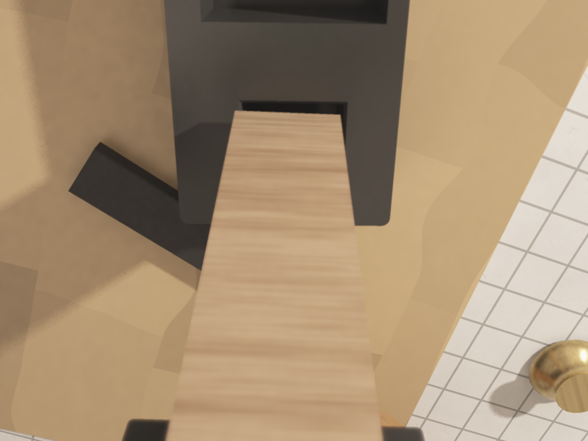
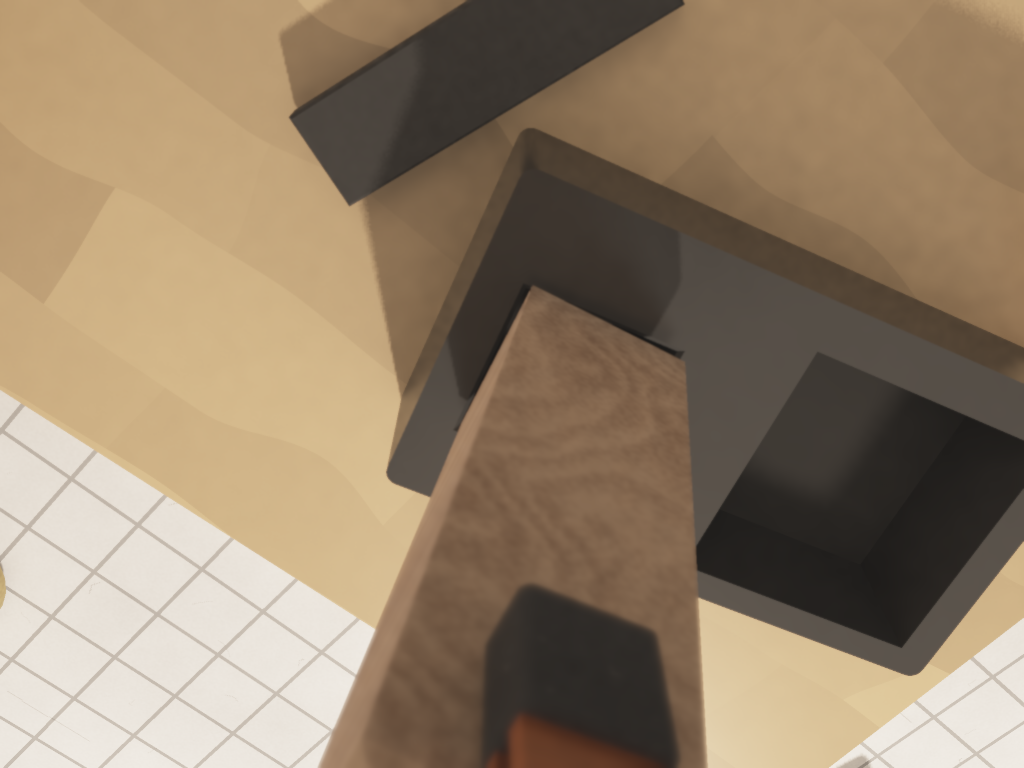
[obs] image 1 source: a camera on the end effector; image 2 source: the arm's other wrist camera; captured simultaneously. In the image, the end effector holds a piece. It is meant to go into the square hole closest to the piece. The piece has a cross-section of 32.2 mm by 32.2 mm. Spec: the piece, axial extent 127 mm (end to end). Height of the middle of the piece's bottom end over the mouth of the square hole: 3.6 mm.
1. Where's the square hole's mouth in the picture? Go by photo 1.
(292, 153)
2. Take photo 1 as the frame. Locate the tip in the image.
(286, 157)
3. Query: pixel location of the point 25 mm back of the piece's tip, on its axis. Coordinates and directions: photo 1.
(284, 198)
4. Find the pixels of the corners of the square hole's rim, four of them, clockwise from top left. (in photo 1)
(241, 103), (344, 104), (339, 199), (243, 198)
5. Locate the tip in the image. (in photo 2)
(571, 390)
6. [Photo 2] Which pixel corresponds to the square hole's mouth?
(566, 391)
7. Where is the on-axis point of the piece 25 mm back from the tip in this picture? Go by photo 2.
(559, 445)
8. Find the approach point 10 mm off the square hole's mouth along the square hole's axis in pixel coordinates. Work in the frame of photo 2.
(569, 414)
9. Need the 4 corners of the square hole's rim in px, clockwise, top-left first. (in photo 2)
(526, 289), (678, 353), (604, 484), (459, 427)
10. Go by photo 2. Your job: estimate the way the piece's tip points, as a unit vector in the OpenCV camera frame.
[0.13, -0.38, 0.92]
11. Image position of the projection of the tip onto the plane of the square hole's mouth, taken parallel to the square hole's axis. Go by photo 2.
(570, 382)
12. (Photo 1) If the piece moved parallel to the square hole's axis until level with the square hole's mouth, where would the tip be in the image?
(286, 153)
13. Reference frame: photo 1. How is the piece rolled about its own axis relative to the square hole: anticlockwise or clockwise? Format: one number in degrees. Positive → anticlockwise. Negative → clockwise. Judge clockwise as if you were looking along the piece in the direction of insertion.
-1
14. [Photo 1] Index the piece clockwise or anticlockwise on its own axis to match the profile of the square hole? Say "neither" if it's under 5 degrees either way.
neither
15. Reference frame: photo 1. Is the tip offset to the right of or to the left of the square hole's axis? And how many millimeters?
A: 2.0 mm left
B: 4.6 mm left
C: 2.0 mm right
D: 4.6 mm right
A
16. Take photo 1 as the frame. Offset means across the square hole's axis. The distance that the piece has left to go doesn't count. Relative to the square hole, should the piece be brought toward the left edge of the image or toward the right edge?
It should be brought toward the right edge.
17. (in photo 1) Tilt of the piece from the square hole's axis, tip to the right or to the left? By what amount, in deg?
0 degrees
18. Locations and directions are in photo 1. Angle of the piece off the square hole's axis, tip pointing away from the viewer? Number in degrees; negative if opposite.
-8
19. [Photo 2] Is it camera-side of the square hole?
Yes.
